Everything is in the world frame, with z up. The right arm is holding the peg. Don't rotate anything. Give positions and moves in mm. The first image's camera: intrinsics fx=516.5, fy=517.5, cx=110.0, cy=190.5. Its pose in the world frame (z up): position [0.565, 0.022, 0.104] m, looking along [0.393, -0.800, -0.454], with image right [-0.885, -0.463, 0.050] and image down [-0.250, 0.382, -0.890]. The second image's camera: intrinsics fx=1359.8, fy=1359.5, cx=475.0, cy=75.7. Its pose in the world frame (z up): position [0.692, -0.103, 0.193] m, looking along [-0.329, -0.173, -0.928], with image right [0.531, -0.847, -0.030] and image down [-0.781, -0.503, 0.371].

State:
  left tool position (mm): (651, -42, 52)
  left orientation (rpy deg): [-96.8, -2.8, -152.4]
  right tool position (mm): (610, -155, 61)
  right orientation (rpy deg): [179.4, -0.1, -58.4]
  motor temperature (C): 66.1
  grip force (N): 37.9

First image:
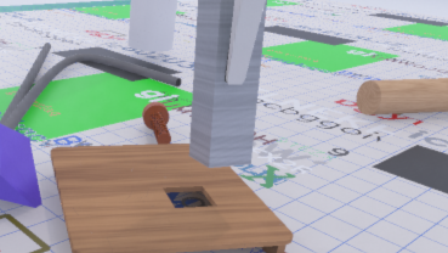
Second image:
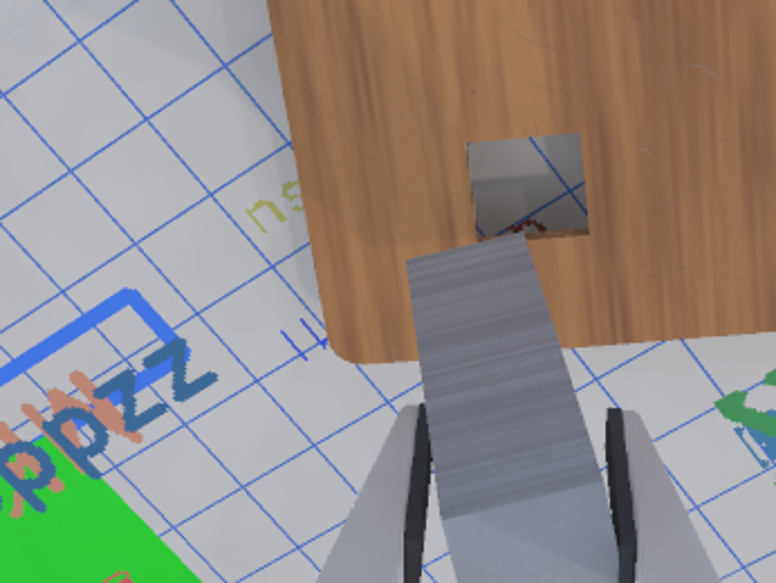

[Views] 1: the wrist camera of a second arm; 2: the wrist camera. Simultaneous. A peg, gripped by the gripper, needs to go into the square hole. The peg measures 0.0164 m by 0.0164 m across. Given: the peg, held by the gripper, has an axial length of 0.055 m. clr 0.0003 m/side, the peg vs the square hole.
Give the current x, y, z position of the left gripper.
(651, -42, 52)

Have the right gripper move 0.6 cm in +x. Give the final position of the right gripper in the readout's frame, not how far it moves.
(616, -155, 61)
